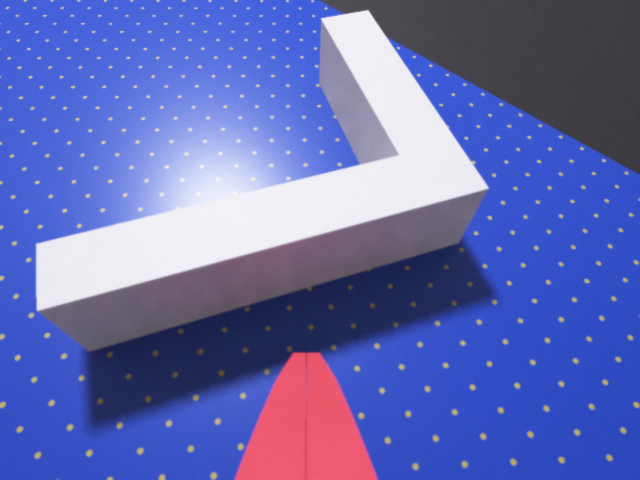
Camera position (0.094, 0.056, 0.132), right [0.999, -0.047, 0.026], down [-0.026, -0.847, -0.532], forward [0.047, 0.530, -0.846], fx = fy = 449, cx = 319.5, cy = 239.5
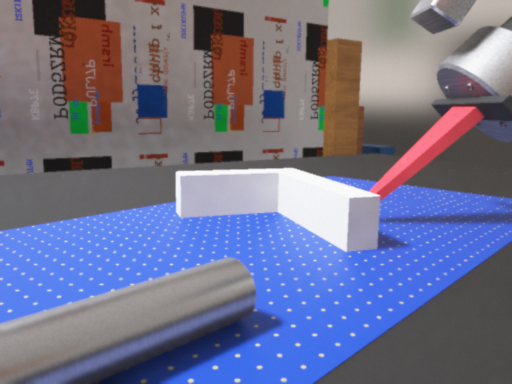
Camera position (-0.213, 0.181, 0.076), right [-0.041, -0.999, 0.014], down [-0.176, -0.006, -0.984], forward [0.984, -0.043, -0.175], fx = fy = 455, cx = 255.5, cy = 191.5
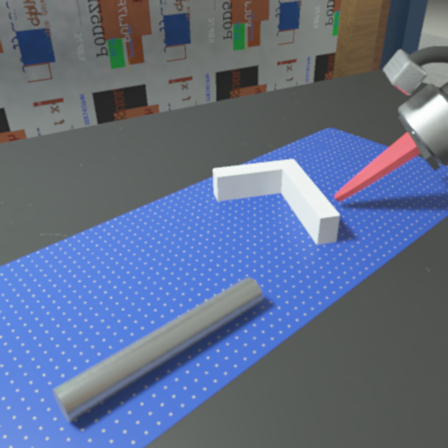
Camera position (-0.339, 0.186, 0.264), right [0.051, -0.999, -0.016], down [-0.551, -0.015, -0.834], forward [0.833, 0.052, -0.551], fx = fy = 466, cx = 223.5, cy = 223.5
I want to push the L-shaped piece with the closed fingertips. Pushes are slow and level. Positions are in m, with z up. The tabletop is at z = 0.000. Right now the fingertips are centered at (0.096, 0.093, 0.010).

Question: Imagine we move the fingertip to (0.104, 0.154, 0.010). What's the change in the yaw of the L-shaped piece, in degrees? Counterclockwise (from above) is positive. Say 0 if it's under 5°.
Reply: 0
